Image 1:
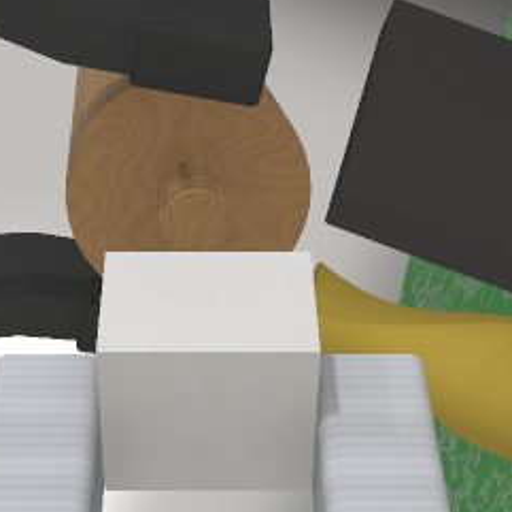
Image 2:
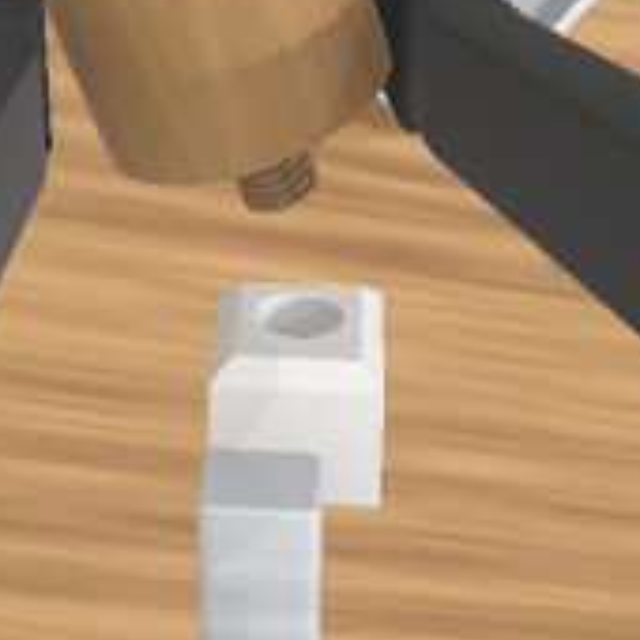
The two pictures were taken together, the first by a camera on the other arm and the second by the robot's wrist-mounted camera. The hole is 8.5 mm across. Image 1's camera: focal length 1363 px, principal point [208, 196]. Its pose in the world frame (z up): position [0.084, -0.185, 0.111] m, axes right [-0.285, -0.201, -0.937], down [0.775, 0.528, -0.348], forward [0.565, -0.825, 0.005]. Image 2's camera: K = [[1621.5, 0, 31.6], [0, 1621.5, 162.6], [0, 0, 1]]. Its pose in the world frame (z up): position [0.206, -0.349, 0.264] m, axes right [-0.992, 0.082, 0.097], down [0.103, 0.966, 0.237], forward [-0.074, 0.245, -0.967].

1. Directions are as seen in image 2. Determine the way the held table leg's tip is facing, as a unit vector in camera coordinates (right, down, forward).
[0.39, 0.82, 0.43]
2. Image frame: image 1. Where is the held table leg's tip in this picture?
[196, 224]
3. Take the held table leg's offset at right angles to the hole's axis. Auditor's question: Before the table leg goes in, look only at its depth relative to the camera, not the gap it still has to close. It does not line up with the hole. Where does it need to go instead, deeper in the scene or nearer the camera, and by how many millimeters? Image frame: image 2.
Deeper in the scene, 2 mm
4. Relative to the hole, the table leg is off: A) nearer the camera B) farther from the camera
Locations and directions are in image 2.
A
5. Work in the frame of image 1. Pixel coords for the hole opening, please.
[217, 305]
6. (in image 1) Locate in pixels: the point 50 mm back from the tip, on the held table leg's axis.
[170, 113]
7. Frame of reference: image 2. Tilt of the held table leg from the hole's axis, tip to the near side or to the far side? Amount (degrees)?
Far side, 5°
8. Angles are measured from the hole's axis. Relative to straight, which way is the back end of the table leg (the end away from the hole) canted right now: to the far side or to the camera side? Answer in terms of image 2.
Camera side
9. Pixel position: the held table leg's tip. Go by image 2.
[282, 191]
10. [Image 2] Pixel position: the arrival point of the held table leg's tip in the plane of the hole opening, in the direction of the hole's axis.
[281, 325]
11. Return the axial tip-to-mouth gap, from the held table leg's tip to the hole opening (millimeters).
16 mm
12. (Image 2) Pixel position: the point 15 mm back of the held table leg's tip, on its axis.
[232, 64]
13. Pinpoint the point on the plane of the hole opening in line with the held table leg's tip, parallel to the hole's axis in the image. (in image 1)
[195, 319]
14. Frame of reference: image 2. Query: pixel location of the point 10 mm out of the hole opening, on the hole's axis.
[301, 230]
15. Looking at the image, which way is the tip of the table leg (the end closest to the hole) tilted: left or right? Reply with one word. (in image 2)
right
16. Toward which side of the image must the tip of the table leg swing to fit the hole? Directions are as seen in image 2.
Left
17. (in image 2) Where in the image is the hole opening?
[300, 314]
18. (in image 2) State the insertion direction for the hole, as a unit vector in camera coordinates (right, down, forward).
[0.06, 0.89, 0.44]
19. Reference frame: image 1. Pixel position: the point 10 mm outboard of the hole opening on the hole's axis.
[217, 242]
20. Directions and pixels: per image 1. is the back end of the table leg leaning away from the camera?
yes
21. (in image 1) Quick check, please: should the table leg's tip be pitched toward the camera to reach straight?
No
